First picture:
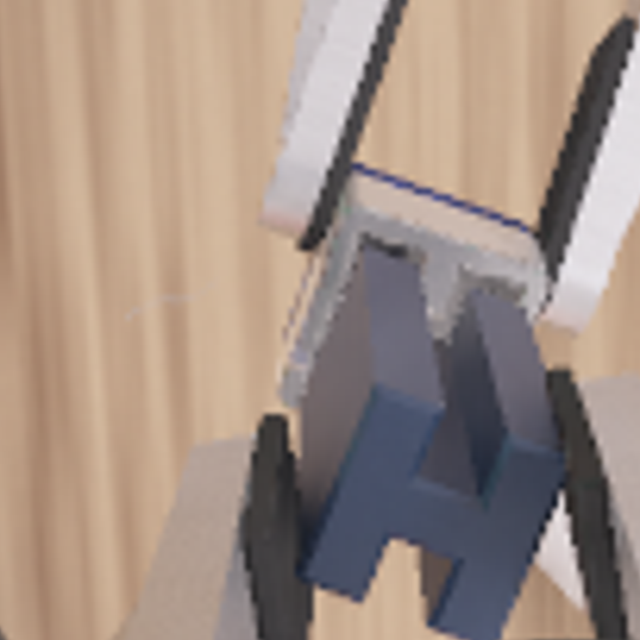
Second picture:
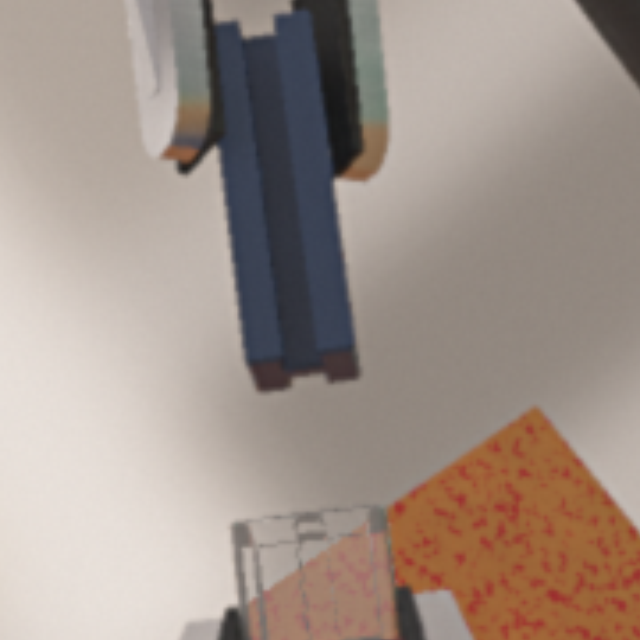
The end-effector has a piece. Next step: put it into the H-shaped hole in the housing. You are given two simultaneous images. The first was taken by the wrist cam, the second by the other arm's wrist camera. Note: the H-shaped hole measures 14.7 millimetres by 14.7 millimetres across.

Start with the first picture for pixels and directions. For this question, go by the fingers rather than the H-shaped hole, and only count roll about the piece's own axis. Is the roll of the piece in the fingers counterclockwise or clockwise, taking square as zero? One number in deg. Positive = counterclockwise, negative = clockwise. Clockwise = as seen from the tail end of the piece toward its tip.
-31

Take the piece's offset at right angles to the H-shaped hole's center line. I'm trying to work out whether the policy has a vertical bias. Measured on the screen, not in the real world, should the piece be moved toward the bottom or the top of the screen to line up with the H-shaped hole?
Bottom

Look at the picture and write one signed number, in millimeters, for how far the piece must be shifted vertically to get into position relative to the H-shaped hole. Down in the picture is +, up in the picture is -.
+3 mm

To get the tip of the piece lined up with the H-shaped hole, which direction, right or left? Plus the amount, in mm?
1 mm right
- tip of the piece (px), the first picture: (411, 354)
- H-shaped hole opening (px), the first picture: (413, 339)
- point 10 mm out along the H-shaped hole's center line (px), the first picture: (416, 365)
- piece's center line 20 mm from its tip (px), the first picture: (420, 417)
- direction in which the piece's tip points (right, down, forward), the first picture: [-0.09, -0.19, 0.98]
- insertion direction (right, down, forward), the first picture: [-0.08, -0.18, 0.98]
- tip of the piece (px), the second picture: (305, 373)
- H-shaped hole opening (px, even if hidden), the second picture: (310, 527)
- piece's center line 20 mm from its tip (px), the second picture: (286, 226)
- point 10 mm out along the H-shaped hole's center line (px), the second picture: (301, 451)
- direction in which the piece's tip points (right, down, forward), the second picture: [0.13, 0.97, -0.18]
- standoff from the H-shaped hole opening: 20 mm
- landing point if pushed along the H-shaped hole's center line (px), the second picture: (322, 521)
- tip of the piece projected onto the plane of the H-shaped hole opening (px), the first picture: (406, 303)
